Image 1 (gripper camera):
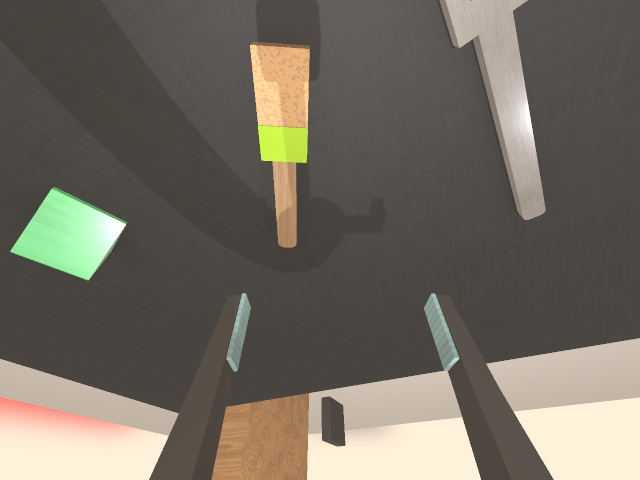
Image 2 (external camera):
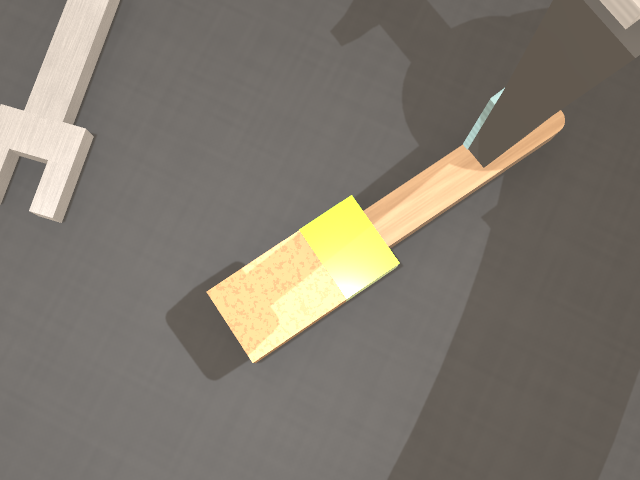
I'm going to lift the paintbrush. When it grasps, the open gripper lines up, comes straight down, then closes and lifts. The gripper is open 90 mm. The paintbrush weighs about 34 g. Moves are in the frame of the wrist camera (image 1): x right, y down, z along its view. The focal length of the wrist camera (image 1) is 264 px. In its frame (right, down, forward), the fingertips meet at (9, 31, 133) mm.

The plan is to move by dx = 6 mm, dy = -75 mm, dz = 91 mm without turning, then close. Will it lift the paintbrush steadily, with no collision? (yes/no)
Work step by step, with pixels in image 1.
Open fingertips: (284, 187) and (390, 188)
Their height above the table: 6 mm
Way in: a finger hits the paintbrush at (282, 184).
Answer: no
